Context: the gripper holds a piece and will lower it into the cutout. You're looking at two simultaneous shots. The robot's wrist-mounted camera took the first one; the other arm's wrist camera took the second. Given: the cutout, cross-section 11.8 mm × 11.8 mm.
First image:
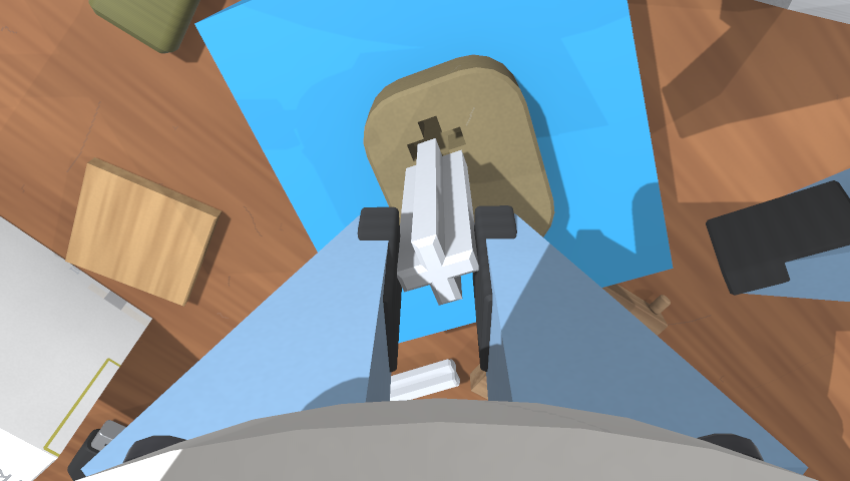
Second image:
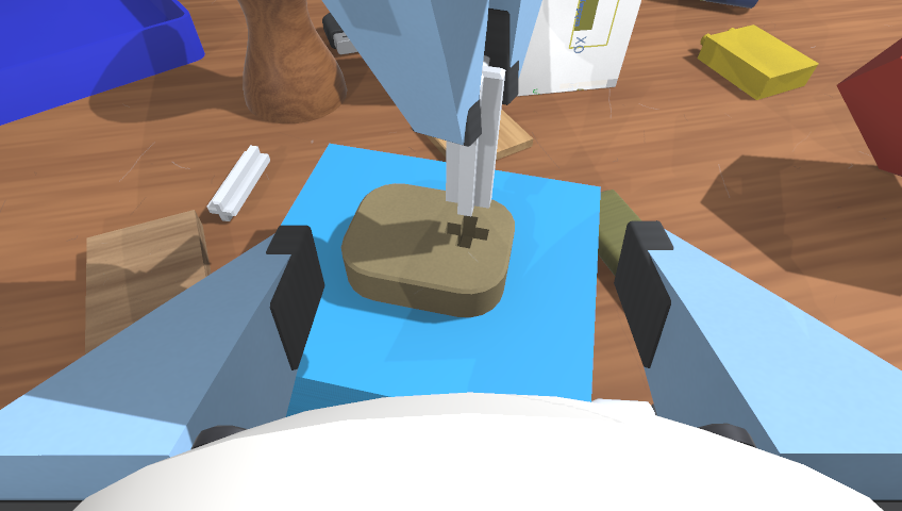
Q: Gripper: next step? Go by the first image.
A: It's lined up and straight, so push it straight in.
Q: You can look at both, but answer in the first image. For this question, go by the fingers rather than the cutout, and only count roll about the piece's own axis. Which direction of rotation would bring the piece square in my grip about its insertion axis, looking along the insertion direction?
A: Clockwise
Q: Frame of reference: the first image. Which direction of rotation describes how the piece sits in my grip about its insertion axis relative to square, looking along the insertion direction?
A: Counterclockwise
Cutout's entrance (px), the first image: (436, 144)
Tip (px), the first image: (436, 165)
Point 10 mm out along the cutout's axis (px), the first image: (436, 163)
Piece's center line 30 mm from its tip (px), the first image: (437, 246)
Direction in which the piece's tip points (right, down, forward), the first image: [0.01, -0.51, 0.86]
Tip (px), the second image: (468, 202)
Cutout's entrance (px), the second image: (466, 231)
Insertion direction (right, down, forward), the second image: [-0.03, 0.64, 0.77]
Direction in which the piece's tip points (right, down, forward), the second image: [-0.03, 0.64, 0.77]
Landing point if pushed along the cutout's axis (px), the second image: (466, 231)
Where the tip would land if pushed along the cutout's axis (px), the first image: (436, 144)
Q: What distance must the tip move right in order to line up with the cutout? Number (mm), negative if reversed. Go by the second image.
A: 0.0
